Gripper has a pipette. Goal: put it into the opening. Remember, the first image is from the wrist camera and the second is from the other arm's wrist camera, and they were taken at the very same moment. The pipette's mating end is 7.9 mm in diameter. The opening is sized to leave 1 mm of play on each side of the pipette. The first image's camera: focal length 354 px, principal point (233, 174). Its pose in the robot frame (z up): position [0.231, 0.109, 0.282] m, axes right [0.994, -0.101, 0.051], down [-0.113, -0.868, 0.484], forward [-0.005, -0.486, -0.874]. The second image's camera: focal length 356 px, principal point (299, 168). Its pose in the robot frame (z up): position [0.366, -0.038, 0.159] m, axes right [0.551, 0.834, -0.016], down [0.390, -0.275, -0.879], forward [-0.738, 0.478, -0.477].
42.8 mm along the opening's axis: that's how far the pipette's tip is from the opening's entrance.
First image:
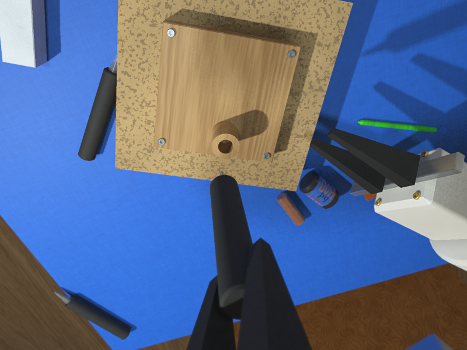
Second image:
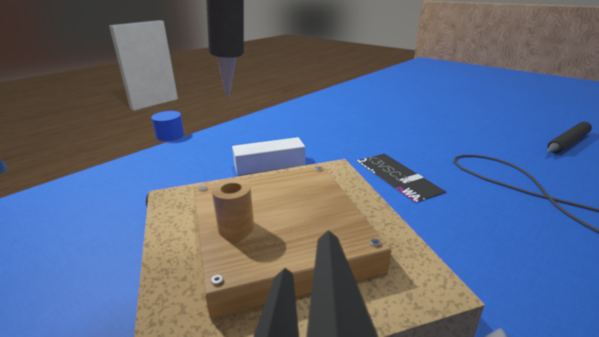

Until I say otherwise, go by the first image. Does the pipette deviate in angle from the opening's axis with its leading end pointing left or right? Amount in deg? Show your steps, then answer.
Leading end at (221, 172)
50 mm back along its center line: (229, 221)
If it were straight, that would be at (223, 229)
The difference has a component of 6.2 px right
At about 2.41 px/mm, that's 6.2 / 2.41 = 2.6 mm
Its rear end leans asin(2.6 / 50) = 3° that way, so its leading end points left
Final answer: left, 3 deg
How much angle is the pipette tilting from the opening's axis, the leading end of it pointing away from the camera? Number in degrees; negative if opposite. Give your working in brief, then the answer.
If it were straight, the pipette would be seen about 29° from end-on
It's seen about 24° from end-on
Its rear end leans 29 - 24 = 5° toward the camera, so its leading end points away from the camera
Final answer: 5
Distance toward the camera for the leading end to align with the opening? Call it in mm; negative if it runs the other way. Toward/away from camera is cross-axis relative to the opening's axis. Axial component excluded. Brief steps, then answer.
The first image: leading end at (221, 172), opening at (225, 146)
The second image: leading end at (227, 96), opening at (231, 188)
Let g be the gap along the axis, d the offset away from the first image's camera, and s the offset to the right in the first image
s ≈ -3.4 mm
In the first image it looks 13.6 mm out along the axis: 0.41 g + 0.91 d + 0.02 s = 13.6
In the second image it looks 39.1 mm out along the axis: 0.86 g - 0.15 d - 0.49 s = 39.1
Solving: g = 42.8 mm, d = -4.3 mm
Final answer: -4.3
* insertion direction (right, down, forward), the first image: [-0.05, -0.48, 0.87]
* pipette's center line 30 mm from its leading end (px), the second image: (225, 21)
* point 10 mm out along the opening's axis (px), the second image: (228, 169)
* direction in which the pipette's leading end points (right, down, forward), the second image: [-0.07, 0.87, 0.48]
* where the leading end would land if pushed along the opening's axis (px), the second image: (237, 182)
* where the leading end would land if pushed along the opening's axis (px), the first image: (220, 140)
